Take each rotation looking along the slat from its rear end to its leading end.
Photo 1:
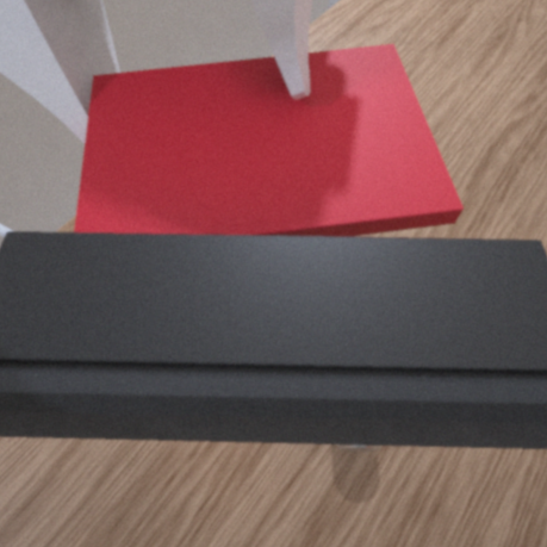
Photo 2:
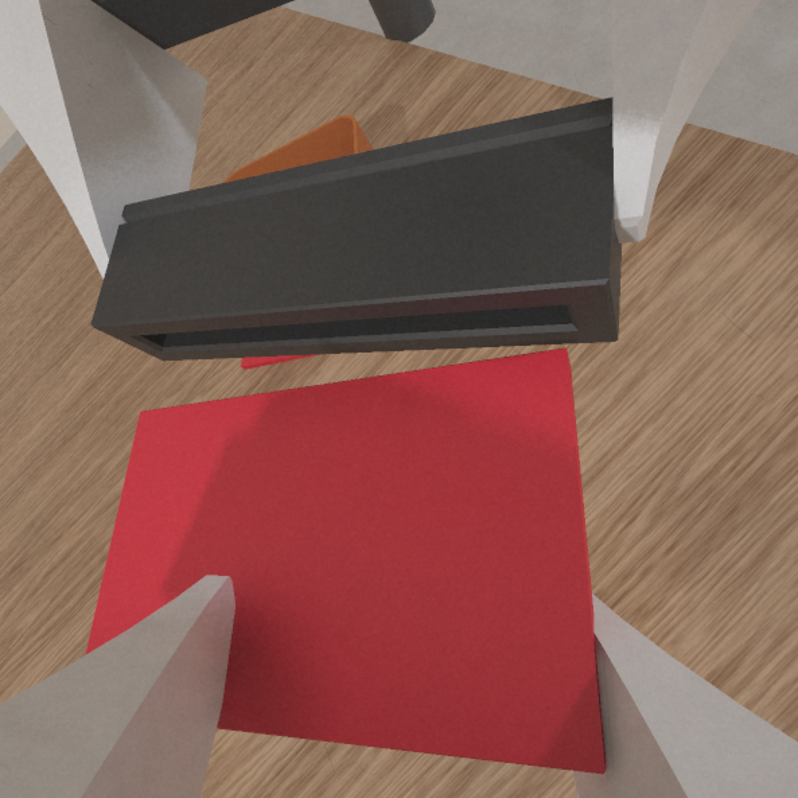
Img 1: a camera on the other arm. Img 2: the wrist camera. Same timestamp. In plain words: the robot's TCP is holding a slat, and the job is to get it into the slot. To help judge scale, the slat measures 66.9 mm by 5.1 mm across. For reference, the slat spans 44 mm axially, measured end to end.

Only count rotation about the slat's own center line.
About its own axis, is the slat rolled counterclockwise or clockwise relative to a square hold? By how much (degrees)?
counterclockwise, 22 degrees

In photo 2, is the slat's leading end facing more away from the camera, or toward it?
away

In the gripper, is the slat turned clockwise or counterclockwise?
counterclockwise
